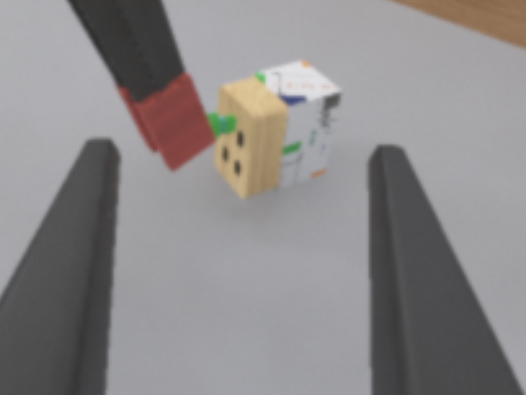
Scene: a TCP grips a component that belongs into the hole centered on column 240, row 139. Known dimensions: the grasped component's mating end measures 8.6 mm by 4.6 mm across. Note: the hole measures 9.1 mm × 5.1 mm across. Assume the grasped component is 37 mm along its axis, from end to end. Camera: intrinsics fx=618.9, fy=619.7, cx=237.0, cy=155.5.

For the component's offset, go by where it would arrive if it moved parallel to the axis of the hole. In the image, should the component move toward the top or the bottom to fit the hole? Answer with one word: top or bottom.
bottom
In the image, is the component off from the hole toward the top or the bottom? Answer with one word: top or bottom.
top
